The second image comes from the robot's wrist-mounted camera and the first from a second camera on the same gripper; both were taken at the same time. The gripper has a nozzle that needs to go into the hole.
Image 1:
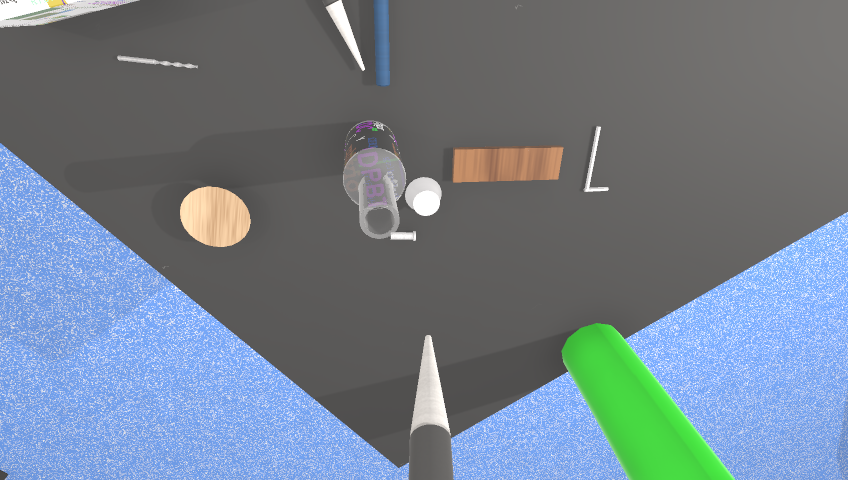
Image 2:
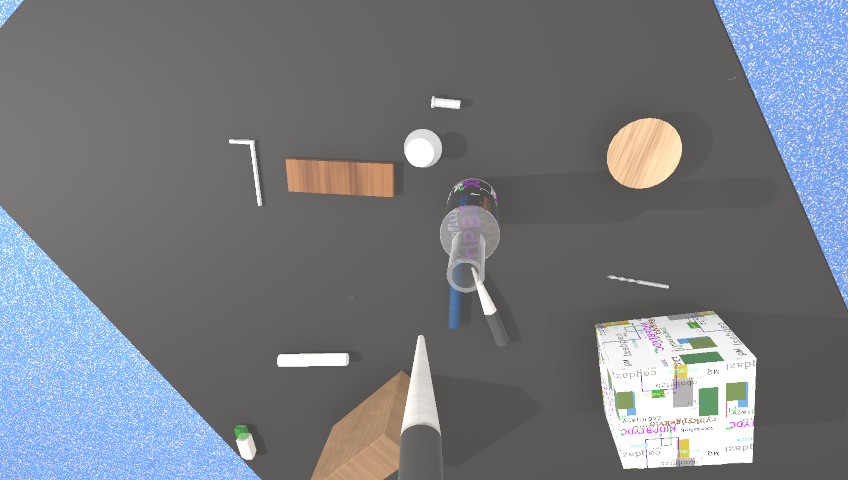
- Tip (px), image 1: [428, 337]
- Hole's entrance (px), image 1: [379, 221]
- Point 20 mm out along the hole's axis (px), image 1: [381, 238]
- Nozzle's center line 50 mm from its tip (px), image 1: [430, 444]
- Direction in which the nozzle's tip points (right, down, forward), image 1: [0.00, -0.42, 0.91]
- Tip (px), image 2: [421, 337]
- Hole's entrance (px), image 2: [465, 275]
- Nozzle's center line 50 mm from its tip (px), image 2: [420, 444]
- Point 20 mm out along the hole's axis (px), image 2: [463, 292]
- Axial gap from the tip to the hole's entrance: 82.6 mm
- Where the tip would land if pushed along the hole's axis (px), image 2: [440, 254]
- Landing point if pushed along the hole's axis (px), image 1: [406, 240]
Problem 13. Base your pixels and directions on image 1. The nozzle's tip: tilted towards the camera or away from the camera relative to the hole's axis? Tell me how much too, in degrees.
Away, 4°
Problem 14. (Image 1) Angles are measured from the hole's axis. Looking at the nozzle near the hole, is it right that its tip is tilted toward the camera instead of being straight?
No
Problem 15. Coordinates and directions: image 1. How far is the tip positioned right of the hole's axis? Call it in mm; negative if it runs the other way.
+12.6
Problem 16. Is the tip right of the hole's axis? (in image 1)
Yes
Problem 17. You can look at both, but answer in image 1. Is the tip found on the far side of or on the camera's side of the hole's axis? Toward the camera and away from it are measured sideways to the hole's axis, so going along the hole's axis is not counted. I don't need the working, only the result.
Far side
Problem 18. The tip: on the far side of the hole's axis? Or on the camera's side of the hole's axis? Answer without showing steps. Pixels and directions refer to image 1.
Far side
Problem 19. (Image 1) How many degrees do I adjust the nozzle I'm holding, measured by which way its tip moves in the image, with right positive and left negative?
-7°
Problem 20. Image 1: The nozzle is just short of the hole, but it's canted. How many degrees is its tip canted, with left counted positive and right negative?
-7°
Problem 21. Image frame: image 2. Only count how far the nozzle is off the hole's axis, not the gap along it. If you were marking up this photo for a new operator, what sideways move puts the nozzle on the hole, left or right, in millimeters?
Right, 15.6 mm
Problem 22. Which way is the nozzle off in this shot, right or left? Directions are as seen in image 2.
It's off to the left.
